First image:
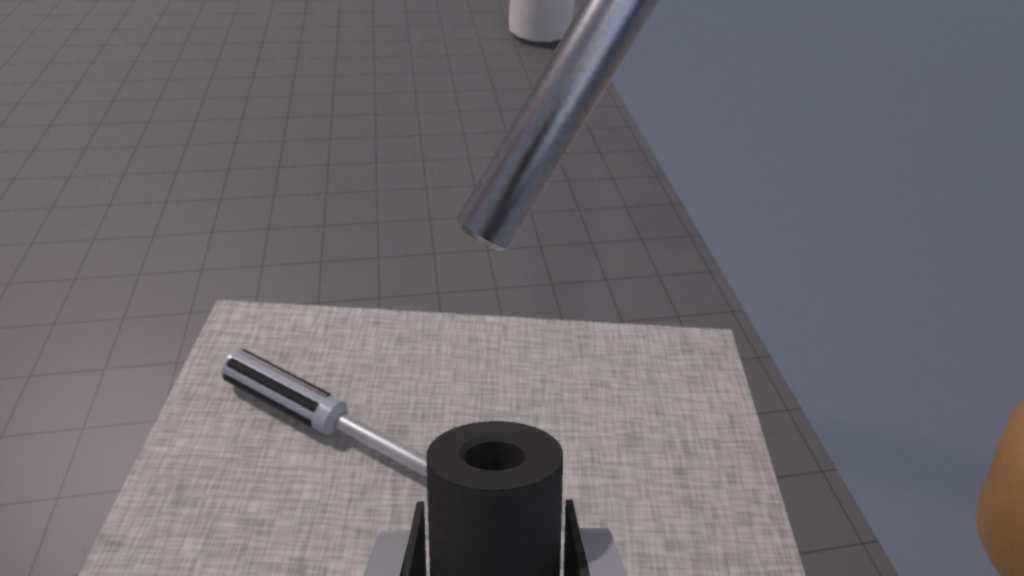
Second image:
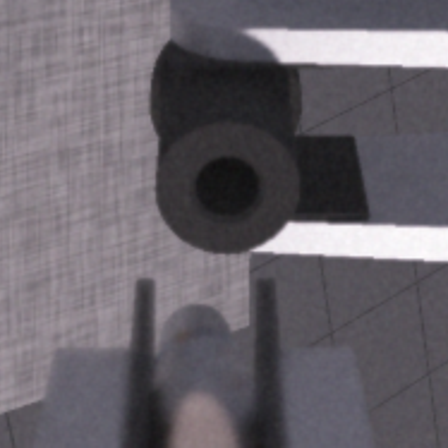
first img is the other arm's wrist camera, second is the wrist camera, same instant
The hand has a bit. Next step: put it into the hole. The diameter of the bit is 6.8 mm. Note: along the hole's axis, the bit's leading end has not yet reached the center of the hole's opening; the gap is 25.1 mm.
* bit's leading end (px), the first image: [480, 237]
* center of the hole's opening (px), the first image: [494, 451]
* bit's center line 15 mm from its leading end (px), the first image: [549, 121]
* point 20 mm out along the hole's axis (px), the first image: [494, 287]
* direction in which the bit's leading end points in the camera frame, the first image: [-0.52, 0.83, 0.20]
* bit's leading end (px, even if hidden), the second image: [196, 341]
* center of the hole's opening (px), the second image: [227, 189]
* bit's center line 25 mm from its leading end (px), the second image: [198, 366]
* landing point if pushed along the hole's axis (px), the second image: [198, 202]
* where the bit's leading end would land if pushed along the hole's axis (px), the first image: [481, 438]
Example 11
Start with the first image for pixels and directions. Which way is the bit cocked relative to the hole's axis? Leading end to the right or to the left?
left
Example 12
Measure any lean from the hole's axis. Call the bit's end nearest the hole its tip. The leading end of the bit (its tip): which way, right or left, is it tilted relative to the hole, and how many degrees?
Left, 30.8°
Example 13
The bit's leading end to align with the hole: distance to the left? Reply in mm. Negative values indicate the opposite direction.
-1.6
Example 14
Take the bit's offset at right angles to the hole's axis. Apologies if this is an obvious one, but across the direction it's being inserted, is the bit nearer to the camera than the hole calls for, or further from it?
further
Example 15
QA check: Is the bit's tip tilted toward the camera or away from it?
The tip is tilted 1.7° away from the camera.
